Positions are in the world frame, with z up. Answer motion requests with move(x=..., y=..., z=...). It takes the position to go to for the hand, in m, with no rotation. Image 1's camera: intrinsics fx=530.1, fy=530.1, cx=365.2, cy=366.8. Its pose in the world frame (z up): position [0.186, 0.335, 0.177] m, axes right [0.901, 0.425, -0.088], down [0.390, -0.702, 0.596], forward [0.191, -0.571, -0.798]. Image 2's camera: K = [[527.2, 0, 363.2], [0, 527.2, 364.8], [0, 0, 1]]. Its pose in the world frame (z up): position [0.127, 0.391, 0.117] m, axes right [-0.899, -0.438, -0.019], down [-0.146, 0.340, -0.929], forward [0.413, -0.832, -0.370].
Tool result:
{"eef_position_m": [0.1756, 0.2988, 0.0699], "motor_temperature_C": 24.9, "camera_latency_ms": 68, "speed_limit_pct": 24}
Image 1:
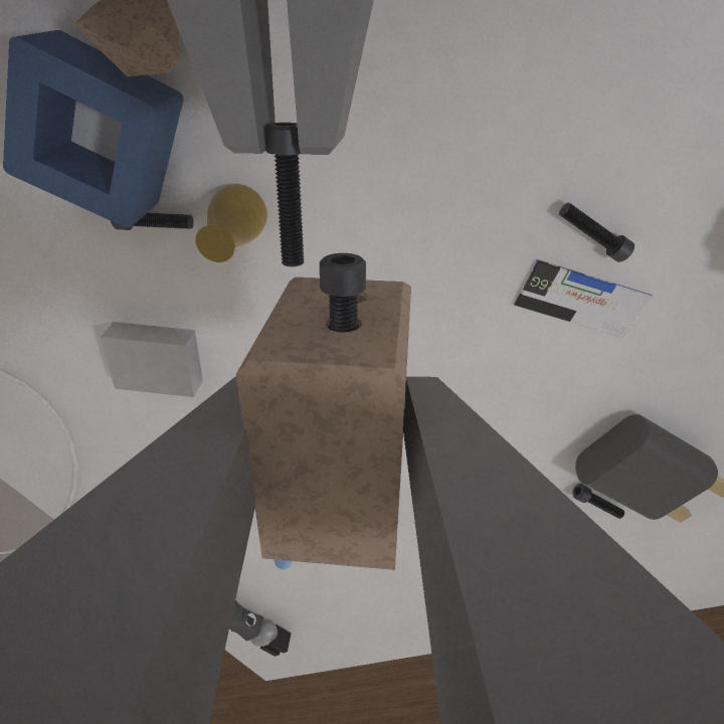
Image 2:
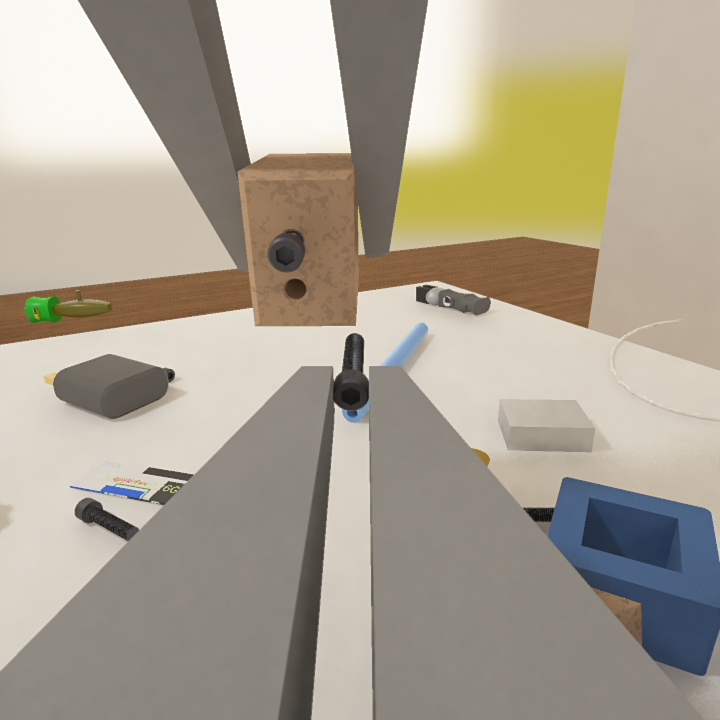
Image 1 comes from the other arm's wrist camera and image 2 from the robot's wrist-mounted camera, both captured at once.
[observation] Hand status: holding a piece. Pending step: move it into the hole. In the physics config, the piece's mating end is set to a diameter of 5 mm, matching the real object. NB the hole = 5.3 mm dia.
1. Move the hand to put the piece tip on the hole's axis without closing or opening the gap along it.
move(x=0.1880, y=0.3060, z=0.0835)
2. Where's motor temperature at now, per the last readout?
24.9 C
